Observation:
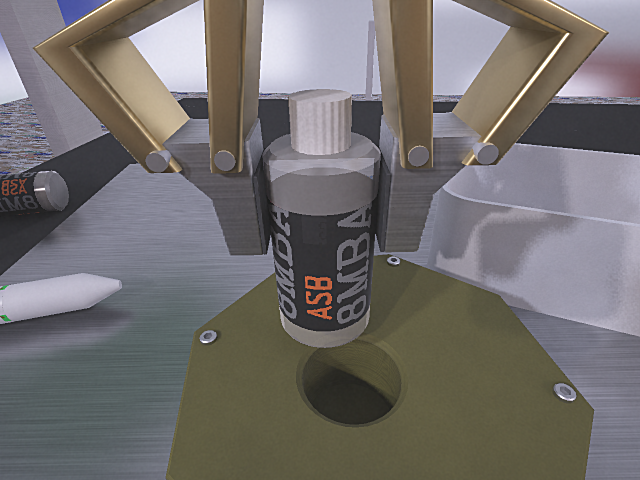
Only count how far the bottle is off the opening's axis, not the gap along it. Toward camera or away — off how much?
15 mm away from the camera.
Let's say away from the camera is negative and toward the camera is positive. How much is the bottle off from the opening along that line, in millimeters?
-15 mm
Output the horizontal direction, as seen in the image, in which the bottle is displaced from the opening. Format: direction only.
left
